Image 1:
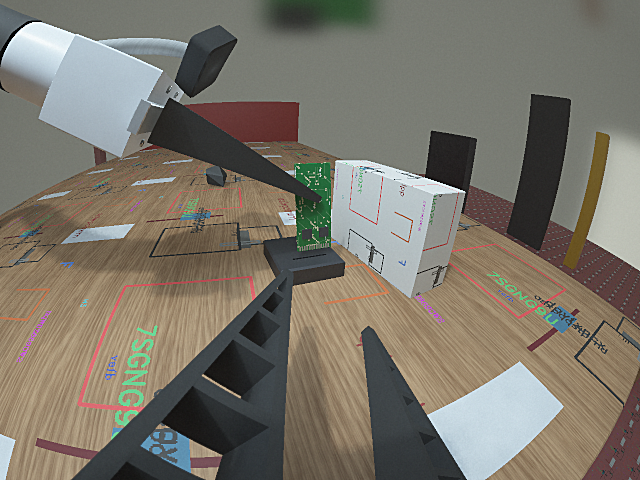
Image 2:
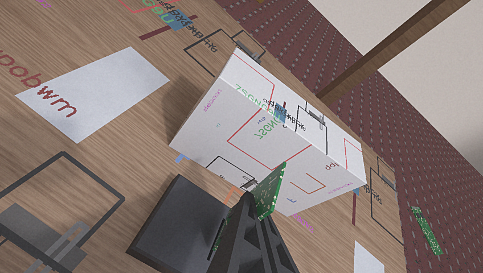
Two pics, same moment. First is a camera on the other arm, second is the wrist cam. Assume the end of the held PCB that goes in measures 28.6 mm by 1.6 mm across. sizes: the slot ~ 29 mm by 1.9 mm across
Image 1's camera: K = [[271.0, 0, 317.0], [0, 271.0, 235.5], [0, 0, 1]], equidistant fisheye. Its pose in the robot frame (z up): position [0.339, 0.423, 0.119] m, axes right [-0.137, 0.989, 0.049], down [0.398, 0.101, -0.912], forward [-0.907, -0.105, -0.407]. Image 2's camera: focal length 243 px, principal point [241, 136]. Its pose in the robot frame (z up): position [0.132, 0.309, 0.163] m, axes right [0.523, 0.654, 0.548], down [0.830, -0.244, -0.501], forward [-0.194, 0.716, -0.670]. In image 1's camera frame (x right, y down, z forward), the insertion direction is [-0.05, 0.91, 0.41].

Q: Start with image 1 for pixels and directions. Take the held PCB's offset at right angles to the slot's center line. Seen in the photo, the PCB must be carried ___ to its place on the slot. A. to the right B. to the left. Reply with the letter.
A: B
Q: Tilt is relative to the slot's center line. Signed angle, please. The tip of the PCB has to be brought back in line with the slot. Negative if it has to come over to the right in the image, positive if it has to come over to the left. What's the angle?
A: 4°
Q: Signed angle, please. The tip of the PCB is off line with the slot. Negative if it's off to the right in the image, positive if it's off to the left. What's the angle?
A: -4°
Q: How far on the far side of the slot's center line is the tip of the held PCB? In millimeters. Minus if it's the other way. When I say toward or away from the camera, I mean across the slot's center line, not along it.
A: 3
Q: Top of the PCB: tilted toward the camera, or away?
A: Away
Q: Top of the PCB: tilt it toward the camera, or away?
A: Toward
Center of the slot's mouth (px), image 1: [309, 256]
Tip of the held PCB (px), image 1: [314, 249]
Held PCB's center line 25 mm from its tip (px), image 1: [313, 218]
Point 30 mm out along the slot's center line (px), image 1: [311, 222]
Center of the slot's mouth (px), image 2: [216, 238]
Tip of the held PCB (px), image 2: [222, 229]
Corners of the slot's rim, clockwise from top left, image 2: [223, 217], [225, 219], [209, 261], [206, 259]
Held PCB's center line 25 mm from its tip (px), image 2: [238, 216]
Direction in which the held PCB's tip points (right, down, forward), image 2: [-0.43, 0.57, 0.70]
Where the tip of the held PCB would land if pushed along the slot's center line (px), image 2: [217, 231]
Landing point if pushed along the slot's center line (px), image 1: [314, 255]
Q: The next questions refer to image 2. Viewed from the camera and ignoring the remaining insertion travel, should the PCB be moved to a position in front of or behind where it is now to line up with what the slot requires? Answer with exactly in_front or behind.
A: in_front
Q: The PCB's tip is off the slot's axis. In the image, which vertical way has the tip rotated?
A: Down
